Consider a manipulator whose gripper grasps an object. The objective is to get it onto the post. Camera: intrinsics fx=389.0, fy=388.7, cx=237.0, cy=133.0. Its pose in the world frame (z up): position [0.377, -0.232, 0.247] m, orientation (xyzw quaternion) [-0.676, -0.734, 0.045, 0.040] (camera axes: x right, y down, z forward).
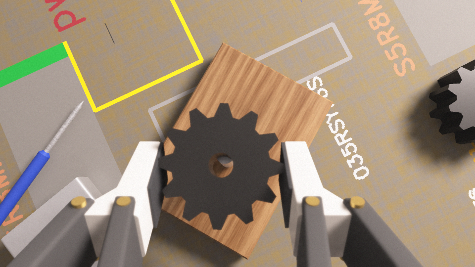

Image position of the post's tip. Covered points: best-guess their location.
[225, 154]
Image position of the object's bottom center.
[223, 167]
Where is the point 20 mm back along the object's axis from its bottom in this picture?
[221, 165]
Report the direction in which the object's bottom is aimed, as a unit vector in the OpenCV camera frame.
[0.01, 0.12, 0.99]
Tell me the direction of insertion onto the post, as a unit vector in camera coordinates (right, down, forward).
[0.00, 0.12, 0.99]
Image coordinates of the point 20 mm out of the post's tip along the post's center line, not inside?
[223, 151]
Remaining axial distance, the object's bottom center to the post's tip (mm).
Hard to tell when looking along the axis: roughly 0 to 14 mm. A look from the side would settle it.
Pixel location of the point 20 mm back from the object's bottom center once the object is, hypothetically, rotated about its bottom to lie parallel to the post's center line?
[221, 165]
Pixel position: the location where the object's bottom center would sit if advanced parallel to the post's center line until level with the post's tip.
[223, 167]
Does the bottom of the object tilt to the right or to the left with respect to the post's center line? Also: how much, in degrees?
Right, 1 deg
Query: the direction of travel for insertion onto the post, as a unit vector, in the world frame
[0.00, 0.00, -1.00]
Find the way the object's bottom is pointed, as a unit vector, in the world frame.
[0.00, 0.01, -1.00]
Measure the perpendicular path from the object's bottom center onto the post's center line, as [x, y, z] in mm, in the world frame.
[-5.9, 0.0, 0.0]
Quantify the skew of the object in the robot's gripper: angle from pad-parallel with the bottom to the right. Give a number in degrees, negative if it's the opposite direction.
1
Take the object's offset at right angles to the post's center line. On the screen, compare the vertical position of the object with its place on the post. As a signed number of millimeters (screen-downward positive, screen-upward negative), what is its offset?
+6 mm
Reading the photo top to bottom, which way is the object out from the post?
Toward the bottom
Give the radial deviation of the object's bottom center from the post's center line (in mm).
6 mm
